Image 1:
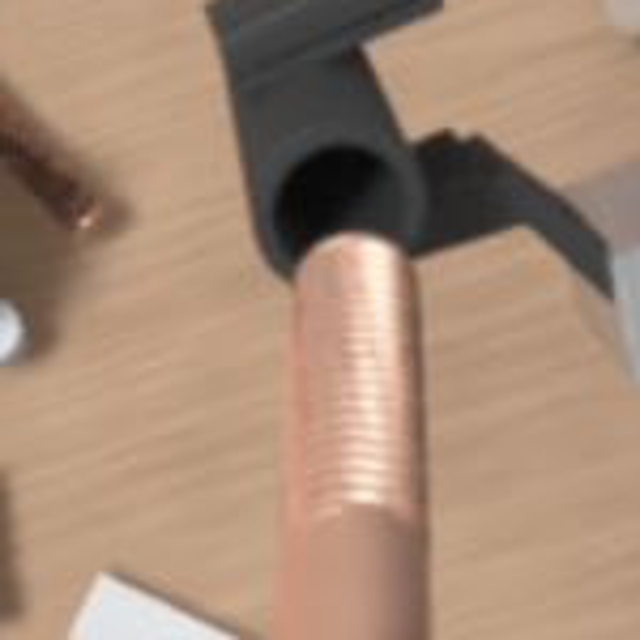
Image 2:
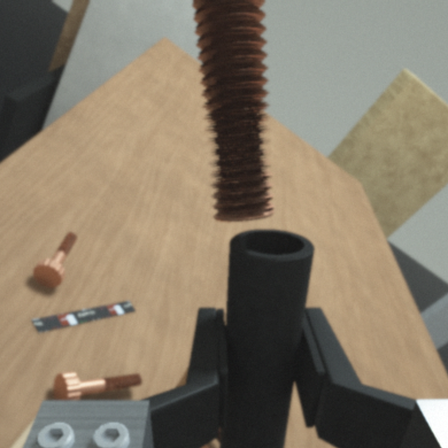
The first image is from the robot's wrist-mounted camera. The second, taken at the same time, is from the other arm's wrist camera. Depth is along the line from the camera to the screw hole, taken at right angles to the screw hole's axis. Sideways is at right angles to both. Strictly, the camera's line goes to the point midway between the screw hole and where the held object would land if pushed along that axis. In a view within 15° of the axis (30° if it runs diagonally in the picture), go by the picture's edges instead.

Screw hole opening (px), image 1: (339, 212)
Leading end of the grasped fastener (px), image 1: (355, 289)
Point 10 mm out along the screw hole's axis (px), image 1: (351, 251)
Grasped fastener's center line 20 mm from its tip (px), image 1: (354, 419)
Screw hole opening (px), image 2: (271, 242)
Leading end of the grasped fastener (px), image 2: (244, 216)
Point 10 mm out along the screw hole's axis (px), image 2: (276, 190)
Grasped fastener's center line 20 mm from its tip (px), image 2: (235, 101)
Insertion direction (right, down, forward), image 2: [-0.02, 0.87, 0.48]
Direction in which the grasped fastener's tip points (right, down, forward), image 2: [0.10, 0.94, 0.33]
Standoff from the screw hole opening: 5 mm
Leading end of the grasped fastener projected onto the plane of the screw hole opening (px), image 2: (242, 240)
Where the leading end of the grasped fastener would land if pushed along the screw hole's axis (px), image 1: (349, 270)

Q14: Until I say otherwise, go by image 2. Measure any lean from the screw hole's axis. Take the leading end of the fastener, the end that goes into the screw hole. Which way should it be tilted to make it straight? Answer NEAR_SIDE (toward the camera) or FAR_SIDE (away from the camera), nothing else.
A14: FAR_SIDE

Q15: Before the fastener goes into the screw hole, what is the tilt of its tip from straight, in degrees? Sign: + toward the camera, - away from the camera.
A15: +8°

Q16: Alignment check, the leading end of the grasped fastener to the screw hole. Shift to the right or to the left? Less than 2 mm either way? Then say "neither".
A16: Right

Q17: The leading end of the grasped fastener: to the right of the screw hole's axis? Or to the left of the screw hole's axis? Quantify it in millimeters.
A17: Left, 6 mm

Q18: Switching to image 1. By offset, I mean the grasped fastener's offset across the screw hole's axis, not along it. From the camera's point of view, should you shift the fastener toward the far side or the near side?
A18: The near side
